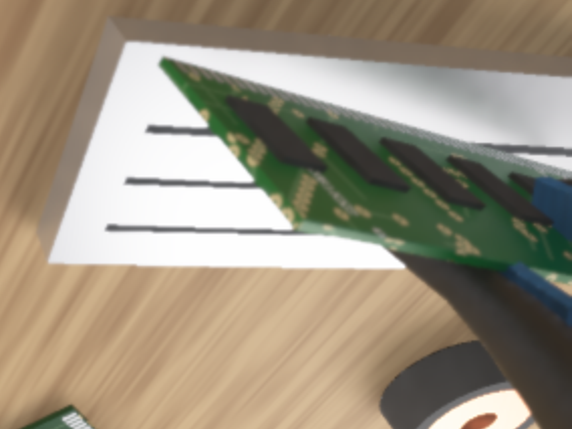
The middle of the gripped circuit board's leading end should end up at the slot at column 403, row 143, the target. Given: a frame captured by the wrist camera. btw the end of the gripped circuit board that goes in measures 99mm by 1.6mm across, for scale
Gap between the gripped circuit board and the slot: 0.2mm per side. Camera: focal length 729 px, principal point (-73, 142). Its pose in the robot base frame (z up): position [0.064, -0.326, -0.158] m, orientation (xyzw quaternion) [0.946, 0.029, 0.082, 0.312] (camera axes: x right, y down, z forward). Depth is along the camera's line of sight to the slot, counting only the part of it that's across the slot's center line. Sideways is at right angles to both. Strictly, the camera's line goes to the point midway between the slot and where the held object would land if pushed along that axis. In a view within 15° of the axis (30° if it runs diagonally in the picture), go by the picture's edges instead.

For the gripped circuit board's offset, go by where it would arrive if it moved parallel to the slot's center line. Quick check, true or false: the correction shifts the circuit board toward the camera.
False
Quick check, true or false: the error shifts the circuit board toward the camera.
True
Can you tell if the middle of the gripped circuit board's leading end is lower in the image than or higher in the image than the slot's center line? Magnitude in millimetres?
2.1 mm higher
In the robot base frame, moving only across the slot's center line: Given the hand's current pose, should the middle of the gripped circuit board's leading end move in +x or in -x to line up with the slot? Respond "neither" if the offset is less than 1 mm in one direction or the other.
+x
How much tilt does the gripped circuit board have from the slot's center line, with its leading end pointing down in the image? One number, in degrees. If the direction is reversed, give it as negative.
1.4
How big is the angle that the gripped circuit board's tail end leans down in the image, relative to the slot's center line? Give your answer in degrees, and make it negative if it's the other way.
-1.4
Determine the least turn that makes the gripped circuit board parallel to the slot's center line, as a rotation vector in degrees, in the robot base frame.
[1, -2, 0]
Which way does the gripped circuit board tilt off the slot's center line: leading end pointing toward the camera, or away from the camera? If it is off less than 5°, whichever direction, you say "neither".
neither
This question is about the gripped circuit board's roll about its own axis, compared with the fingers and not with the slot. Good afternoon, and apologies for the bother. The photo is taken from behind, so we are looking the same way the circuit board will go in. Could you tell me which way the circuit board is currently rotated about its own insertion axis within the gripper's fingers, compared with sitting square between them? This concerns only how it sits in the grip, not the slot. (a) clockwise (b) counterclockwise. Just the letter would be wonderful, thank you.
a
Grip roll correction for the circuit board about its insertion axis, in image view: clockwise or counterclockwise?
counterclockwise
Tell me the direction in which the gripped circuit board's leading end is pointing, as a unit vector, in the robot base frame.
[-0.03, -0.01, -1.00]
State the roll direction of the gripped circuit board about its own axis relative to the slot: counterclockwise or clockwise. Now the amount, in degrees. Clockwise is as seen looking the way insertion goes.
11.6° clockwise
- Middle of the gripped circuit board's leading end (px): (408, 129)
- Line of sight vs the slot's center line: 53.9°
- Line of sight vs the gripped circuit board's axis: 54.7°
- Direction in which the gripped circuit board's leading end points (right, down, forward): [-0.17, -0.59, 0.79]
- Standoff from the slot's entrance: 6.5 mm
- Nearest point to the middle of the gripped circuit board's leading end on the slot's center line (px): (428, 166)
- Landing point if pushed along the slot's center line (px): (383, 107)
